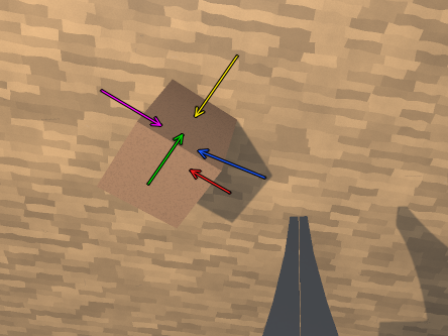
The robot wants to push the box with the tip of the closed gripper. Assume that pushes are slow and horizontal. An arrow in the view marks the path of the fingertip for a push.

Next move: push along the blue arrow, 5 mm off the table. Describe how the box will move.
It slides, and turns clockwise by about 20° (seen from above).
